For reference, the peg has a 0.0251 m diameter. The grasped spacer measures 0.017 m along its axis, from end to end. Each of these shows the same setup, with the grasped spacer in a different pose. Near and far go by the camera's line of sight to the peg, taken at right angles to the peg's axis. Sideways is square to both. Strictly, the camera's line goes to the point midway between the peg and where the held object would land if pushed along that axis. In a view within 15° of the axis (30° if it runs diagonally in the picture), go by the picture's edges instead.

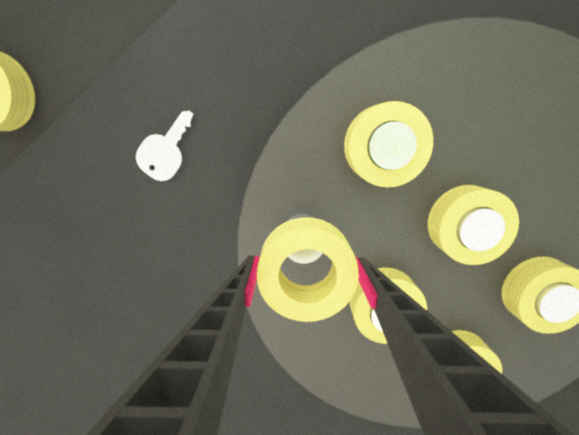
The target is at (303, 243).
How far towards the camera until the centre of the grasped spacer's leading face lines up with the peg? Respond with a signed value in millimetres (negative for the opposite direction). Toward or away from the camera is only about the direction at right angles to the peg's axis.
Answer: 0
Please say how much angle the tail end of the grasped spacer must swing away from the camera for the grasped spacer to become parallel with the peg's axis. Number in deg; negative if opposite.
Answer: 0
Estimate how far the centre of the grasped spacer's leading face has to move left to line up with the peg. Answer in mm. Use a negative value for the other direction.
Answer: 0
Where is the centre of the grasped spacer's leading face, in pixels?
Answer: (305, 261)
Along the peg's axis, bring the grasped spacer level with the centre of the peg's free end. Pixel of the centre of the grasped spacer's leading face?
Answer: (303, 243)
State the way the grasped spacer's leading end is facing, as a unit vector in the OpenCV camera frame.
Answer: [0.00, -0.26, 0.97]

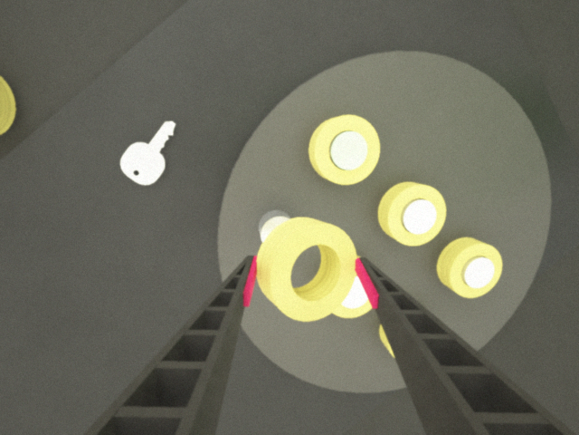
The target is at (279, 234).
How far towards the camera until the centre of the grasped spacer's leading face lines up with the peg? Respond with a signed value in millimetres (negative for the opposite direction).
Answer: -2
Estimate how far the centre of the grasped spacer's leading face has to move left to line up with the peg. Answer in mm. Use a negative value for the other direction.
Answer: 3
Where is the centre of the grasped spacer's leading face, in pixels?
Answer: (298, 262)
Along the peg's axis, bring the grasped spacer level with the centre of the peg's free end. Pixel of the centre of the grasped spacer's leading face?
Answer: (282, 230)
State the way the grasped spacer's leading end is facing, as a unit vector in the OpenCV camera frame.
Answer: [-0.45, -0.15, 0.88]

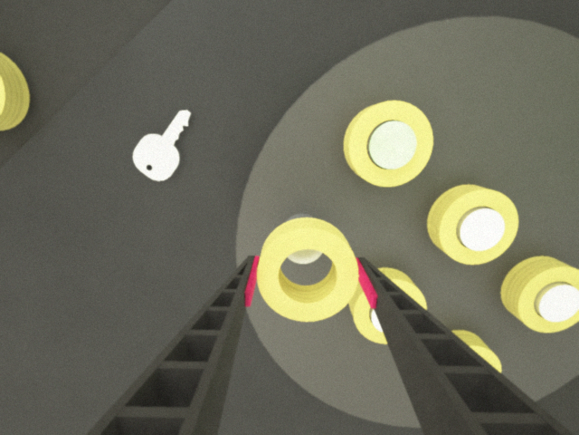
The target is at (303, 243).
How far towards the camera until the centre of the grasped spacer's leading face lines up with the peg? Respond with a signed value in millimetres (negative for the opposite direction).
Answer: 0
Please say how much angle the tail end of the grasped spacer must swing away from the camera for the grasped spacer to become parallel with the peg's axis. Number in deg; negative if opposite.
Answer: 0
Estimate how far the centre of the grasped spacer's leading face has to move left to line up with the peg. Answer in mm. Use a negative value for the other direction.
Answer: 0
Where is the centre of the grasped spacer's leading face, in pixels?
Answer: (305, 261)
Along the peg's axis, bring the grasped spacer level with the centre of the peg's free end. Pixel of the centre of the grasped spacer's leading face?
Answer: (303, 244)
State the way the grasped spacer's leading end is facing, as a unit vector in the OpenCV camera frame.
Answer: [0.00, -0.26, 0.97]

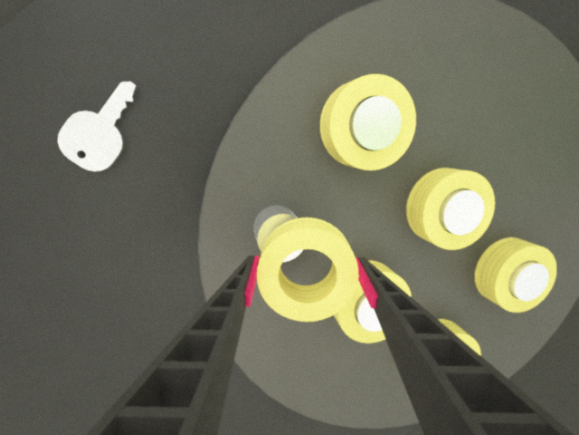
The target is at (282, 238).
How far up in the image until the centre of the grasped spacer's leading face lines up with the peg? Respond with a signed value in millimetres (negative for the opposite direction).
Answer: 11
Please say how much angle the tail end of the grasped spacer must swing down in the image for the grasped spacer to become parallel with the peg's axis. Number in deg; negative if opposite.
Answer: -1
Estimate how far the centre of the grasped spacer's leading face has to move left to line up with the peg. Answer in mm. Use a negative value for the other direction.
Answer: 11
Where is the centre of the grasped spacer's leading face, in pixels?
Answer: (305, 261)
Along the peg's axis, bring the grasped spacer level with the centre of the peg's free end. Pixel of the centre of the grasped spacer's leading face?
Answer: (303, 258)
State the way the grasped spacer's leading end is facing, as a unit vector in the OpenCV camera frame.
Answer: [0.00, -0.26, 0.97]

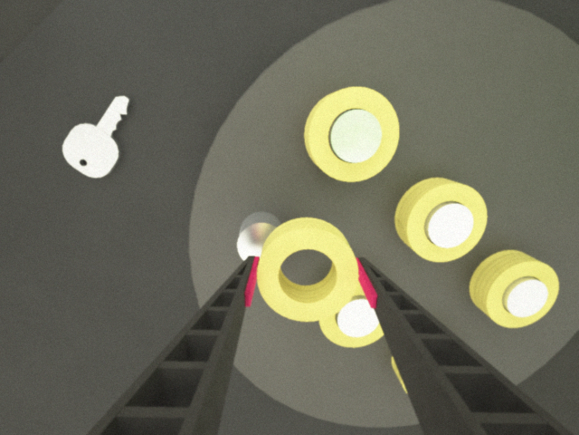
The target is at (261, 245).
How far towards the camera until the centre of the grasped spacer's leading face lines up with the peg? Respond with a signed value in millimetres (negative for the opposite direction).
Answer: 8
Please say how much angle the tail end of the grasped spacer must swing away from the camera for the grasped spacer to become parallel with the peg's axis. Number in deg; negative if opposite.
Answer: 3
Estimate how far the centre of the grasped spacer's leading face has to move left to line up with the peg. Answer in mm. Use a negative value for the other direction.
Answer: 21
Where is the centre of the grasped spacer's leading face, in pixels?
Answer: (305, 261)
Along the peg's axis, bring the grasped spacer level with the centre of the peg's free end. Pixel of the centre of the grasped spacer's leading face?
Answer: (303, 252)
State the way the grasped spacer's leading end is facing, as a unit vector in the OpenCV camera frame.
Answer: [0.00, -0.26, 0.97]

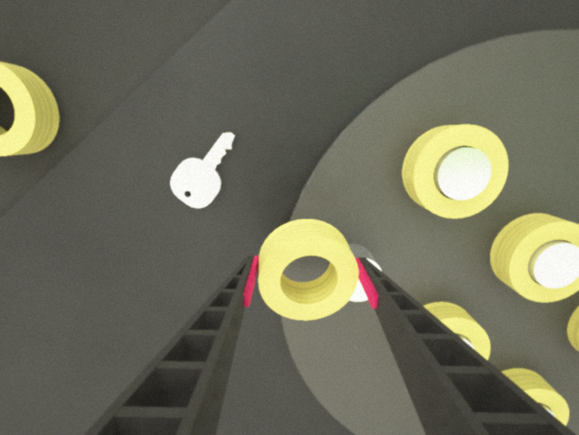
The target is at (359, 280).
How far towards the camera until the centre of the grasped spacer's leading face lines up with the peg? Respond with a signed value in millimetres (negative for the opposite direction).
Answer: -21
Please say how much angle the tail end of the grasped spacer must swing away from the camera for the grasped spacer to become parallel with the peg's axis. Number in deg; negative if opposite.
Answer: -10
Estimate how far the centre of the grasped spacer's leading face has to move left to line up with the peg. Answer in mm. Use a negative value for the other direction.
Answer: -24
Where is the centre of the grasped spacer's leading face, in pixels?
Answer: (304, 260)
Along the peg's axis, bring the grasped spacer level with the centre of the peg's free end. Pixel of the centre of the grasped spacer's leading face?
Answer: (304, 257)
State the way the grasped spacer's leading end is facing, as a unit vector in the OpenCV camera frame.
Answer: [-0.08, -0.41, 0.91]

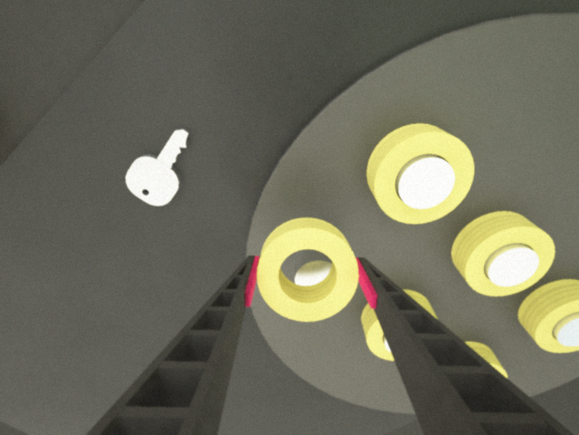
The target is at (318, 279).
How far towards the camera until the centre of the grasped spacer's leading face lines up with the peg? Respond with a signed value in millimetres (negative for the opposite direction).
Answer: -17
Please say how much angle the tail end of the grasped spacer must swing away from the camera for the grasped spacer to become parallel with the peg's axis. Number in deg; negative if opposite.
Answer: 13
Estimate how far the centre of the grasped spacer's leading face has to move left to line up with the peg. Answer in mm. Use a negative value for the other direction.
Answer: -5
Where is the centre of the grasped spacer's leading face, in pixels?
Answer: (305, 261)
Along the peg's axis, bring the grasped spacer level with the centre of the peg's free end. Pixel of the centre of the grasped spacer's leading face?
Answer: (305, 255)
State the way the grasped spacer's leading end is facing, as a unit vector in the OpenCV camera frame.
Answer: [0.00, -0.26, 0.97]
